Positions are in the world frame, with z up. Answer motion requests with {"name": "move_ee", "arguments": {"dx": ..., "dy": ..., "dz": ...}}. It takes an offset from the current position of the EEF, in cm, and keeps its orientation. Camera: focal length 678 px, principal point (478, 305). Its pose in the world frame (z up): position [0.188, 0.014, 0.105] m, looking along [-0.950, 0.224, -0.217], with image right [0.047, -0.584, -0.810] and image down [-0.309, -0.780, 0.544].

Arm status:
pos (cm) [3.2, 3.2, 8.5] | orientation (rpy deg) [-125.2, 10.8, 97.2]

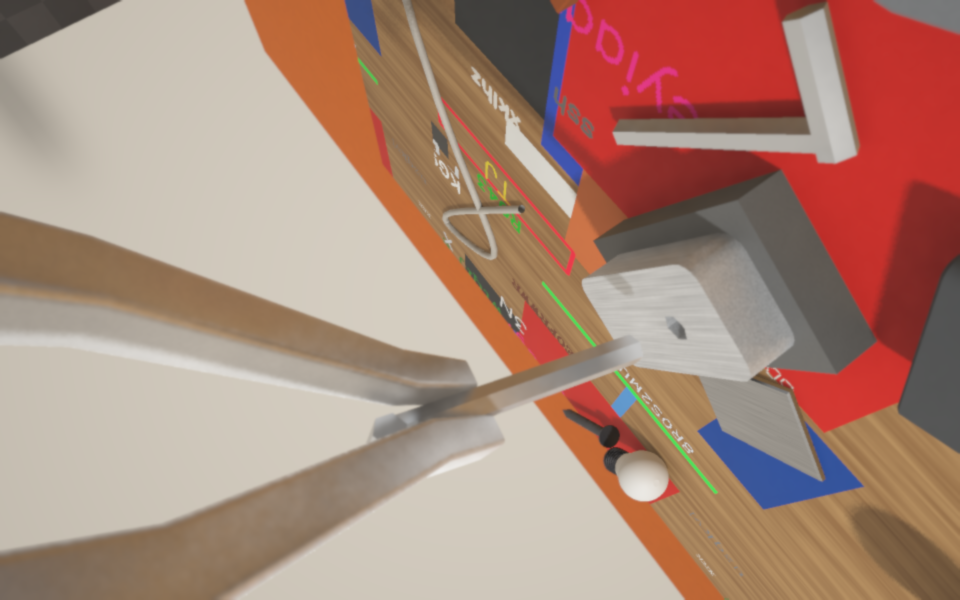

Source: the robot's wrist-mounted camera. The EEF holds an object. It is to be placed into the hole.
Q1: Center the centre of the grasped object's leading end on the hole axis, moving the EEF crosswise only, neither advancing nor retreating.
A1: {"name": "move_ee", "arguments": {"dx": 0.1, "dy": -0.2, "dz": 0.0}}
